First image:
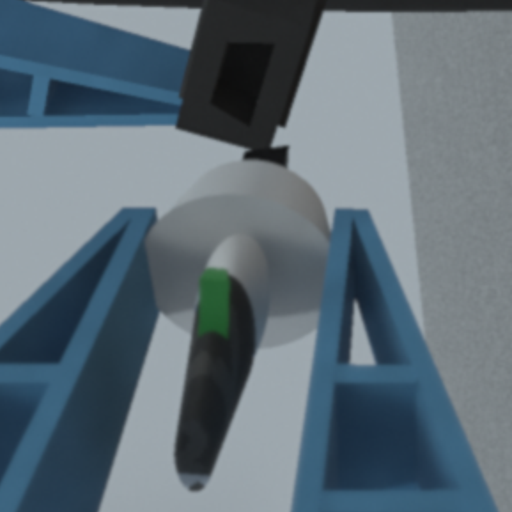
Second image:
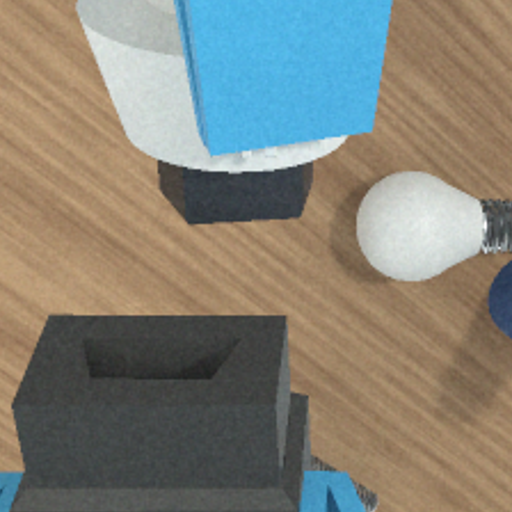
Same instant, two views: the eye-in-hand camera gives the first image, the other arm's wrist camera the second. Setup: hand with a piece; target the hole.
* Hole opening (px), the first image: (240, 79)
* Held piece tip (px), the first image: (265, 181)
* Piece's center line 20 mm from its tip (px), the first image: (237, 291)
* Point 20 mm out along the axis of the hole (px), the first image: (211, 164)
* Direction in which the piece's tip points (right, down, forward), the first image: [0.01, -0.53, 0.85]
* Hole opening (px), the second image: (156, 357)
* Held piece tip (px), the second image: (241, 206)
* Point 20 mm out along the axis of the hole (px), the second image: (129, 141)
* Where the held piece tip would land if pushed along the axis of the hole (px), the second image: (248, 313)
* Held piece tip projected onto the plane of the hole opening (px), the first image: (277, 136)

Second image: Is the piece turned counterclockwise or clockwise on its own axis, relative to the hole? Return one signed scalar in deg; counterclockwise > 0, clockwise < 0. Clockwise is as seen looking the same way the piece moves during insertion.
12

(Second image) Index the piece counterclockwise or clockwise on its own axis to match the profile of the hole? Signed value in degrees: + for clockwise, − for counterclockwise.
12

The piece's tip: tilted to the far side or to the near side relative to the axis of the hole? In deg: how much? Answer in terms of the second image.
1° to the far side

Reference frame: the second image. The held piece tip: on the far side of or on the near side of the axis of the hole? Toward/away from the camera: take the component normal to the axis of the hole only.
Far side

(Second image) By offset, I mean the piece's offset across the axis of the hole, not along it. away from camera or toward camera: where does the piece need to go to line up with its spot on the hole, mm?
toward camera, 5.7 mm

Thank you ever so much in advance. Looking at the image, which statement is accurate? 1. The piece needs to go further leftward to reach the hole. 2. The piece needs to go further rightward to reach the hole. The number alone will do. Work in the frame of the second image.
1

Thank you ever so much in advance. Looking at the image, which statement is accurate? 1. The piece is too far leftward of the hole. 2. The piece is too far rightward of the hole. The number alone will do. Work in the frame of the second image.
2

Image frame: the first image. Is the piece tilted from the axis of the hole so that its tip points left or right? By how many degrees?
0°
